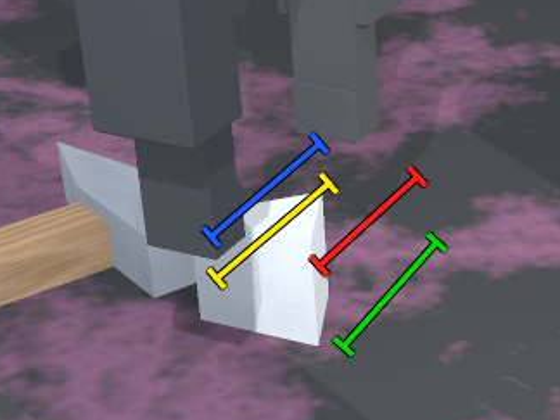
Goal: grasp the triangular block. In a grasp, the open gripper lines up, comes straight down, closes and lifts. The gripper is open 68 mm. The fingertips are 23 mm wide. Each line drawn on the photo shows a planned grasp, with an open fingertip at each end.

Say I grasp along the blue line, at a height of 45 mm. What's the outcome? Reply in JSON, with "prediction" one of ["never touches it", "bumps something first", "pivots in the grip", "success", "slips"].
{"prediction": "never touches it"}
